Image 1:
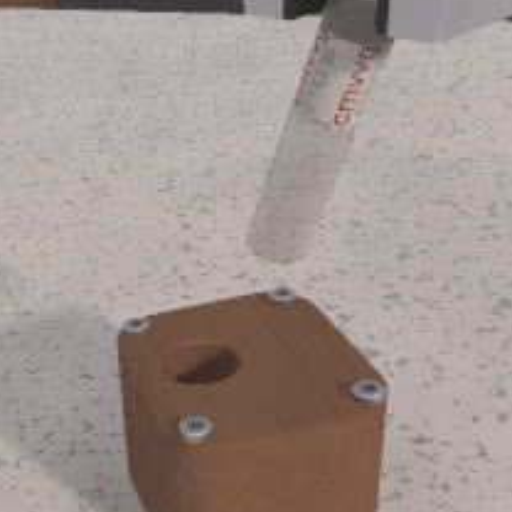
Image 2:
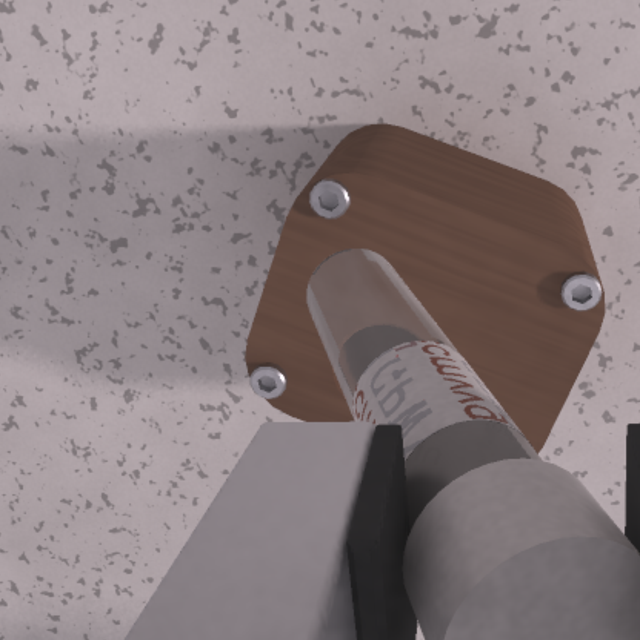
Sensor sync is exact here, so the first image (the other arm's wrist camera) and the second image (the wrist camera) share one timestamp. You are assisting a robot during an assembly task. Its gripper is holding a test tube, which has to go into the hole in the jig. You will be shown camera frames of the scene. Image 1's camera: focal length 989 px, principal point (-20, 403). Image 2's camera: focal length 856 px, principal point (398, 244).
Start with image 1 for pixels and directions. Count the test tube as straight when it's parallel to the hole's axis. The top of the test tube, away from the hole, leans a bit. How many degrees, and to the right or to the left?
15° to the right

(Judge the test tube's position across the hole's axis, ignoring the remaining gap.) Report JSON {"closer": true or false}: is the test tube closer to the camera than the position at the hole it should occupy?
{"closer": false}

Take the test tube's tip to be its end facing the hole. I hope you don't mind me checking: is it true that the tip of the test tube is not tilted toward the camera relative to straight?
Yes

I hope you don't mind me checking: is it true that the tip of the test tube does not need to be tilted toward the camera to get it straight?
No

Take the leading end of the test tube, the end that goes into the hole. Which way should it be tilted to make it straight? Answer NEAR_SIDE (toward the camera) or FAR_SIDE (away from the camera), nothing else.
NEAR_SIDE

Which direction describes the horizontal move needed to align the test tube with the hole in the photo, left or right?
Left
